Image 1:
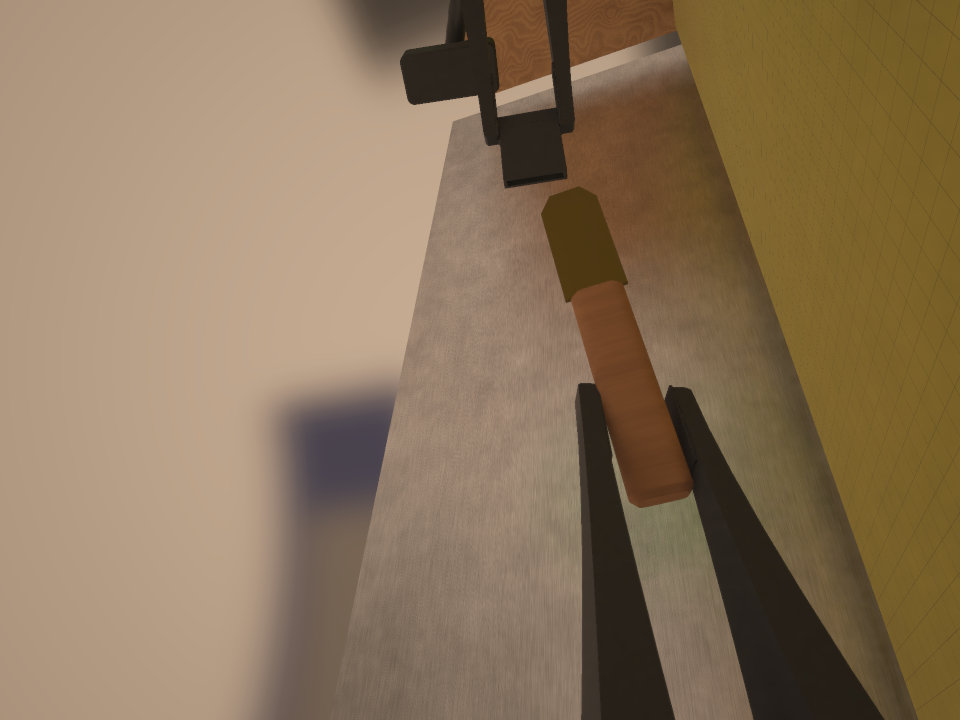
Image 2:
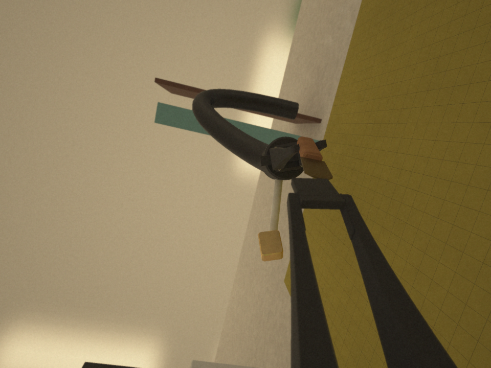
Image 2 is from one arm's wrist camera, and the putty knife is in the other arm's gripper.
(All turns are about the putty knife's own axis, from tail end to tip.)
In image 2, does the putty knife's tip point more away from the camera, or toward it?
toward
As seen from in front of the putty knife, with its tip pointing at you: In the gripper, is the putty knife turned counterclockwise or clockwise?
clockwise
